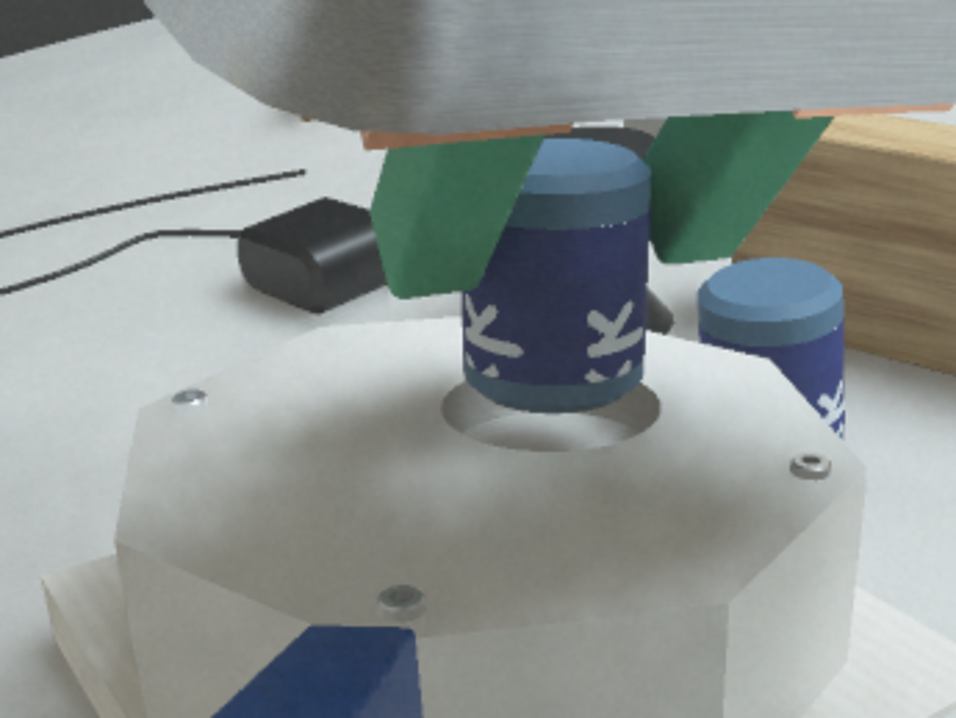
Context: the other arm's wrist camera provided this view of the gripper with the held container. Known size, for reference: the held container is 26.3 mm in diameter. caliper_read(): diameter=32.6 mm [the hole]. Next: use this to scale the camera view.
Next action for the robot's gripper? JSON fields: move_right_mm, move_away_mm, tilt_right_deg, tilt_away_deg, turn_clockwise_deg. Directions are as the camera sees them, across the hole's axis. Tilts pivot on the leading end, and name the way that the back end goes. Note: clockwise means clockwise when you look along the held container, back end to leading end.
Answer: {"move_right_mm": -0.4, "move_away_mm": 1.1, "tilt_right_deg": 0, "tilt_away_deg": 0, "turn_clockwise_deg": 0}

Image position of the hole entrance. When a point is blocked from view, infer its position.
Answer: (551,404)

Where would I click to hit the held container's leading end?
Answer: (553,382)

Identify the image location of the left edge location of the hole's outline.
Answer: (441,405)

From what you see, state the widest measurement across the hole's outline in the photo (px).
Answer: 219

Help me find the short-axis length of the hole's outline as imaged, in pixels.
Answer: 87

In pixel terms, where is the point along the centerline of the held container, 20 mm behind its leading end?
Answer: (554,251)

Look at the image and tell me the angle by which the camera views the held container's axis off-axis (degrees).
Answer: 67

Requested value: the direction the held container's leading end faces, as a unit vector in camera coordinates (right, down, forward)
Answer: [-0.07, 0.90, 0.43]

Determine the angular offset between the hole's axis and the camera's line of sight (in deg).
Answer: 67

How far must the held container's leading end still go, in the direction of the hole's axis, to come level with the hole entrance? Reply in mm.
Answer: 3.9 mm

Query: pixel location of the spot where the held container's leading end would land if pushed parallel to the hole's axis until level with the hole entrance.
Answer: (553,407)

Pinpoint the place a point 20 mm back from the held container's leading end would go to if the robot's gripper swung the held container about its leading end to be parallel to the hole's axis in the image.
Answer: (554,250)
